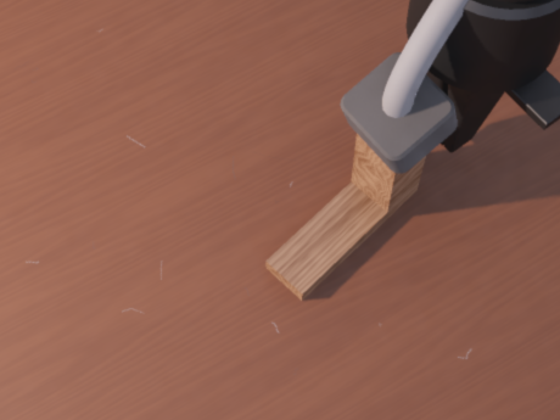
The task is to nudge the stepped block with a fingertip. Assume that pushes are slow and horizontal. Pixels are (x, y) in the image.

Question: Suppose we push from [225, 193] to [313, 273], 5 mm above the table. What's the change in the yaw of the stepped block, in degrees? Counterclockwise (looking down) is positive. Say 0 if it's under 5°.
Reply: 29
